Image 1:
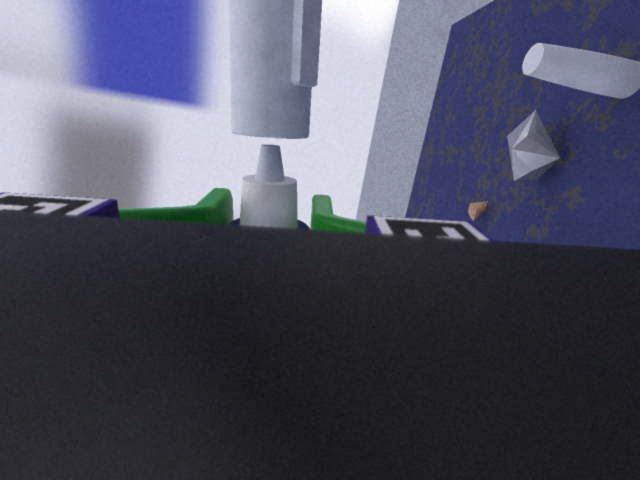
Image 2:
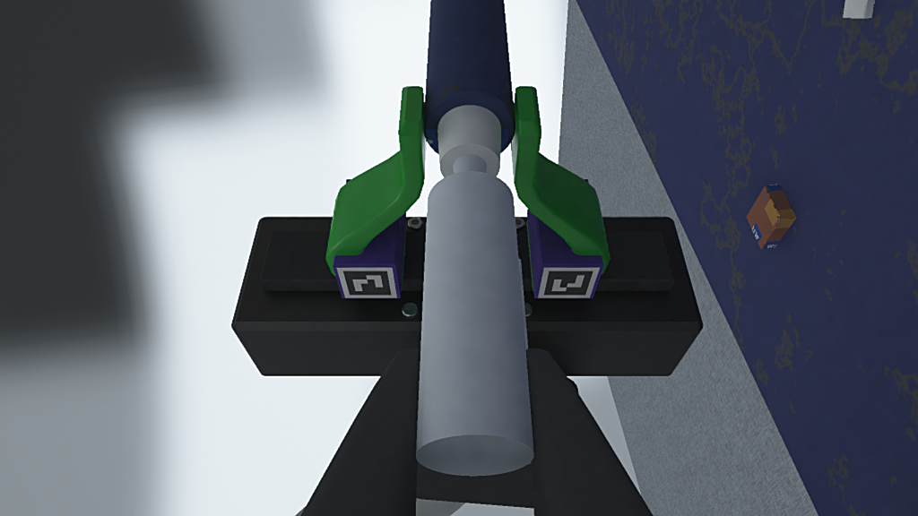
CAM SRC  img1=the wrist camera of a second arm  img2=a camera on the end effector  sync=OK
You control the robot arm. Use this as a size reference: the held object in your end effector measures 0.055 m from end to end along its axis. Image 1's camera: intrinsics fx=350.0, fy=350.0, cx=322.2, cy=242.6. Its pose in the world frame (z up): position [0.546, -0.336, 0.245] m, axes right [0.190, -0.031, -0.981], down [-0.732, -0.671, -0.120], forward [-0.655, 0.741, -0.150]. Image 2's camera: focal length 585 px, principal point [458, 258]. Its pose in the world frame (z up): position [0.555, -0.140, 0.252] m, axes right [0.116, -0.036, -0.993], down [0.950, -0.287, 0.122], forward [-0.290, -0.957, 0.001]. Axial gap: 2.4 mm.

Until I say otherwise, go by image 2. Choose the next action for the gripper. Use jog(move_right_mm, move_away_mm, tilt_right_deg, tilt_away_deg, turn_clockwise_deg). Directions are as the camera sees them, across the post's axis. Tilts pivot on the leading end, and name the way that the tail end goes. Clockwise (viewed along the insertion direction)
jog(0.0, 0.0, 0, 0, 0)
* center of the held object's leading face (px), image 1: [270, 134]
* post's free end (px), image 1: [270, 145]
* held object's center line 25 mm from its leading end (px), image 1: [272, 13]
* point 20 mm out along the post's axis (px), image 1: [272, 52]
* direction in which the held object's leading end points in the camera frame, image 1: [-0.07, 0.93, 0.35]
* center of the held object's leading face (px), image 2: [470, 201]
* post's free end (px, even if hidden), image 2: [470, 193]
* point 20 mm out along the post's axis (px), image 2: [471, 267]
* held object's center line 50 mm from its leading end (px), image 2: [474, 428]
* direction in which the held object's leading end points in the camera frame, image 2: [0.00, -0.79, 0.62]
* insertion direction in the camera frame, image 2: [0.00, -0.79, 0.62]
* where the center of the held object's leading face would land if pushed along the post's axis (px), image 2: [470, 193]
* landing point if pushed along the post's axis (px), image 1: [270, 145]
